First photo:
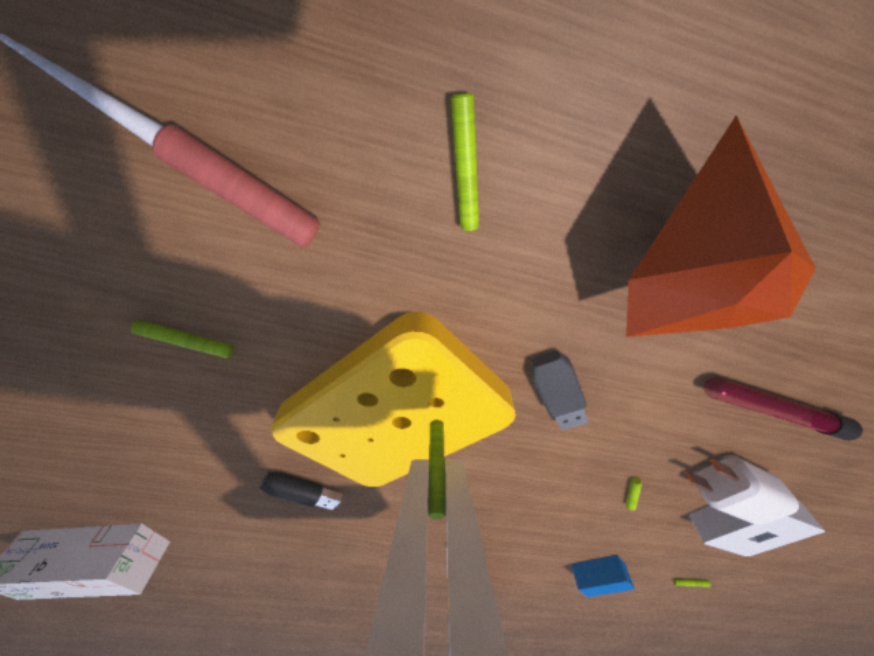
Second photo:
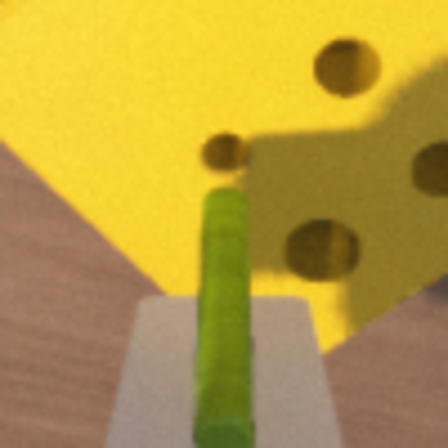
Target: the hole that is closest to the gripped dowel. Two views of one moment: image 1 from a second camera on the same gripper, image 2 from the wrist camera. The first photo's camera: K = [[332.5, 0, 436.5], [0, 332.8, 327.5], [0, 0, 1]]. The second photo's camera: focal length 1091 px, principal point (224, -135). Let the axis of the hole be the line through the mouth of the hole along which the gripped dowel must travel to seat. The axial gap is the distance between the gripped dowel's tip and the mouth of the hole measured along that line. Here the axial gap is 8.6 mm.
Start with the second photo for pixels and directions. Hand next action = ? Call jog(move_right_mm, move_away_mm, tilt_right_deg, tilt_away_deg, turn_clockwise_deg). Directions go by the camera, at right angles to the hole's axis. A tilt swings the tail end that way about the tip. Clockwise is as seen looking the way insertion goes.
jog(0.1, 0.0, 0, 0, 0)
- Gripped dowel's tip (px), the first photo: (436, 423)
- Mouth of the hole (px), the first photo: (436, 403)
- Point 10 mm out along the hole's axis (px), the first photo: (436, 426)
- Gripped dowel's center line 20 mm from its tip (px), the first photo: (436, 478)
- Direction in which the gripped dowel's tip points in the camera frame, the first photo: [0.00, -0.61, 0.79]
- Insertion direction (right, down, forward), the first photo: [0.00, -0.61, 0.79]
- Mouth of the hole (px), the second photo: (225, 155)
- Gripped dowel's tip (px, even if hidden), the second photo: (224, 202)
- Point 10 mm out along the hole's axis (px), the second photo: (225, 211)
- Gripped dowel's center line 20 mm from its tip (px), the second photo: (224, 343)
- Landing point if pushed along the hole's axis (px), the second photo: (224, 155)
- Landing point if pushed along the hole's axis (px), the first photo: (436, 403)
